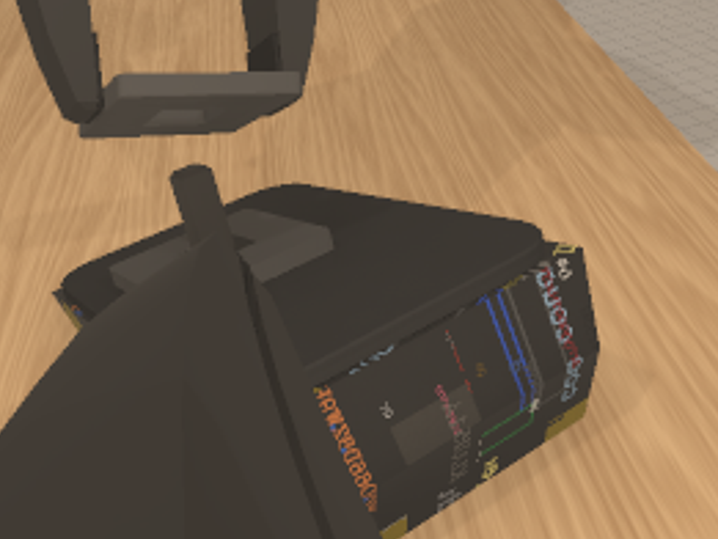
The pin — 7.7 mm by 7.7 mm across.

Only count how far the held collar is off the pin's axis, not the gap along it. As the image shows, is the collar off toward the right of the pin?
Yes

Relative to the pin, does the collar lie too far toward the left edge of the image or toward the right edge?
It lies too far toward the right edge.

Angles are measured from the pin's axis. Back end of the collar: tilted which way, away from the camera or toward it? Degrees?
Away from the camera, 20°

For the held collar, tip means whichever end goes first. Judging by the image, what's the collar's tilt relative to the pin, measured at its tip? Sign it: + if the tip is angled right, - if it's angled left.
-11°

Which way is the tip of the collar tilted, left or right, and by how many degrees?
Left, 11 degrees
